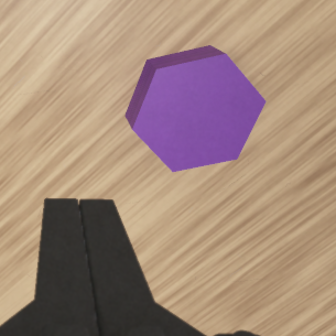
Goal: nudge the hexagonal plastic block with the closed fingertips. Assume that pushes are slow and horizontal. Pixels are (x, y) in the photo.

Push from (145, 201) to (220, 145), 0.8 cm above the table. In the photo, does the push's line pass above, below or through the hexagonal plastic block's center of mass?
Below it

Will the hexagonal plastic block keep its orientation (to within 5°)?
No.
